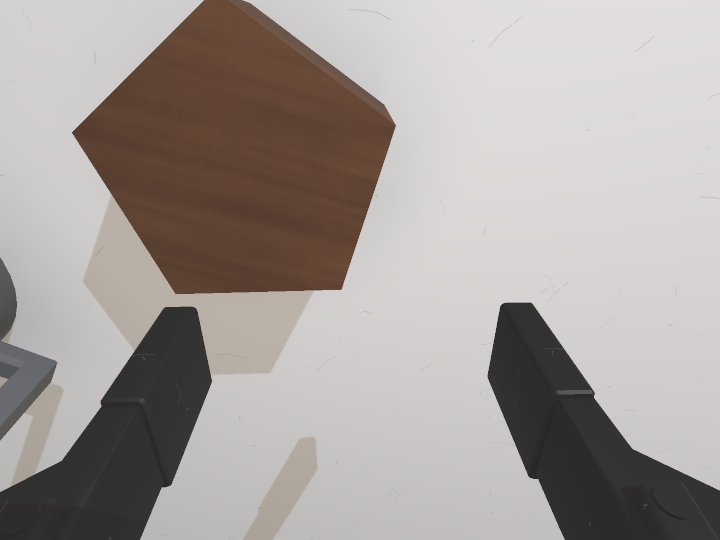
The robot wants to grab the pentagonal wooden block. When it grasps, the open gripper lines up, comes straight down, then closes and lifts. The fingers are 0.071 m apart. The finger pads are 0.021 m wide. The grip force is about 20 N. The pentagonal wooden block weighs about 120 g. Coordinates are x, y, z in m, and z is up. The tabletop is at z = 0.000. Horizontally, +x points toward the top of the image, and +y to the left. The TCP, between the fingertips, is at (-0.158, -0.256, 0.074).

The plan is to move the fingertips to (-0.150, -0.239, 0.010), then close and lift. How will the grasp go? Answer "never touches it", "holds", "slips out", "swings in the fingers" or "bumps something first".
bumps something first

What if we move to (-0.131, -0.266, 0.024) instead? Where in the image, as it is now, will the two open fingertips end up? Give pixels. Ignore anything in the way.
(268, 181) and (488, 180)

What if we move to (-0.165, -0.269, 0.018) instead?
(289, 264) and (480, 262)

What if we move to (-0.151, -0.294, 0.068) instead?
(360, 306) and (637, 302)

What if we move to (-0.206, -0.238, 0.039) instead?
(208, 391) and (400, 388)

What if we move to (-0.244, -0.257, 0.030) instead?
(273, 442) and (437, 438)

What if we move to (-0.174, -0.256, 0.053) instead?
(234, 343) and (464, 340)

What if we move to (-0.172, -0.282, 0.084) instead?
(313, 417) and (602, 411)

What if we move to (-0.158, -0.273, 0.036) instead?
(292, 271) and (510, 269)
